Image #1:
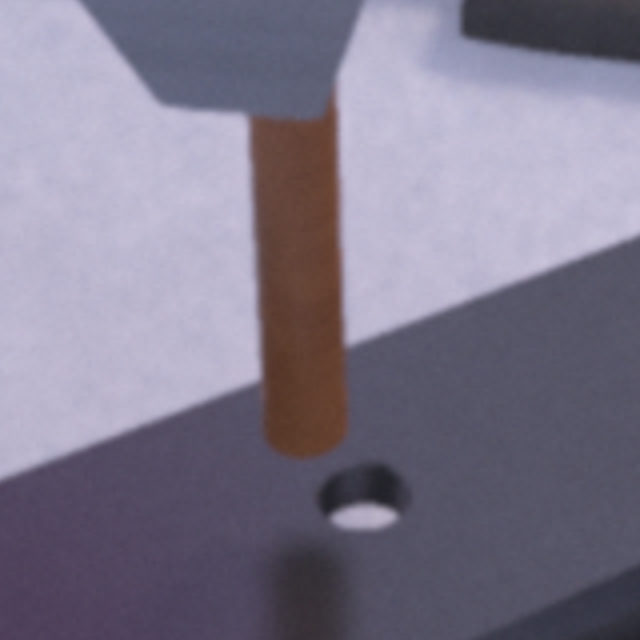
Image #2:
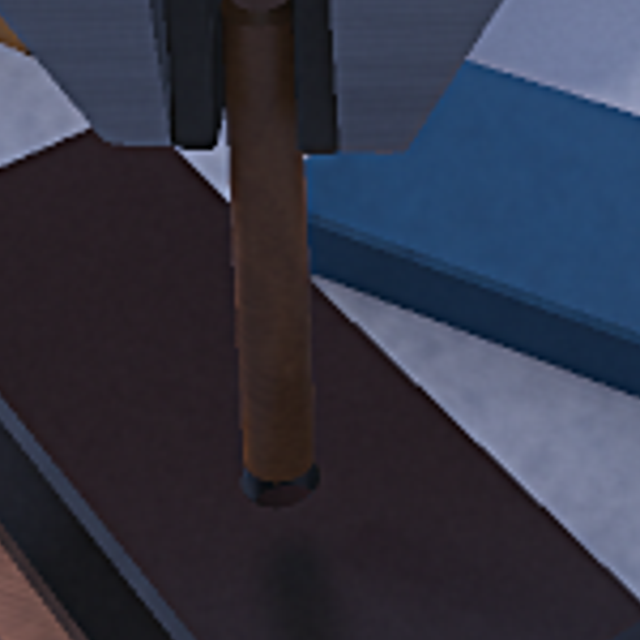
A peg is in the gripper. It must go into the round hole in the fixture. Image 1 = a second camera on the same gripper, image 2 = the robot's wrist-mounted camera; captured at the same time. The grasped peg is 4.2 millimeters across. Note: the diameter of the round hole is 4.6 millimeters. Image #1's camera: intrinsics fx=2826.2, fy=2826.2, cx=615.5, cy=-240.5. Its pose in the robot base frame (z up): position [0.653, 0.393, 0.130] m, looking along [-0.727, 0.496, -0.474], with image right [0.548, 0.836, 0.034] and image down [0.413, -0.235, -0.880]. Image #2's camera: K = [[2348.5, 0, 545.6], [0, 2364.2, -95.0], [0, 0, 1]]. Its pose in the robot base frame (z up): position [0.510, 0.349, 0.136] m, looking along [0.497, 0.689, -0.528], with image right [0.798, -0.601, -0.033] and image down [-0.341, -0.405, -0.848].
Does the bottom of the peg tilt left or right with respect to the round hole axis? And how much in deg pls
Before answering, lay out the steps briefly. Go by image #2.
Bottom at x=279, y=463
30 mm back along its center line: x=262, y=53
If it were straight, that would be at x=227, y=53
The difference has a component of 35.0 px right
At about 18.95 px/mm, that's 35.0 / 18.95 = 1.8 mm
Its top leans asin(1.8 / 30) = 3° that way, so its bottom points left
Final answer: left, 3°
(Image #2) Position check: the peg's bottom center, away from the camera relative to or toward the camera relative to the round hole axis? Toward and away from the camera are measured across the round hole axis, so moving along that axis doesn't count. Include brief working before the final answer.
Image #2: bottom at x=279, y=463, round hole at x=281, y=478
Image #1: bottom at x=305, y=436, round hole at x=363, y=494
Let g be the gap along the axis, d the offset away from image #2's camera, and s the offset to the right in image #2
s ≈ 0.0 mm
In image #2 it looks 0.9 mm out along the axis: 0.71 g + 0.71 d = 0.9
In image #1 it looks -2.8 mm across the axis (right is positive): 1.0 d + 0.04 s = -2.8
Solving: g = 4.1 mm, d = -2.8 mm
Final answer: toward
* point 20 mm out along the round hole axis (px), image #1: x=359, y=173
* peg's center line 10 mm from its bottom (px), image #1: x=299, y=285
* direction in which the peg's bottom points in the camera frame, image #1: [-0.03, 0.85, 0.53]
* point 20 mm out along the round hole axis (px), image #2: x=248, y=225
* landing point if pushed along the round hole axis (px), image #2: x=285, y=511
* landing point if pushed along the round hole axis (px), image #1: x=307, y=498
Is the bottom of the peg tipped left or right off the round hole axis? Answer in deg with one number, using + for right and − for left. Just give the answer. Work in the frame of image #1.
+1
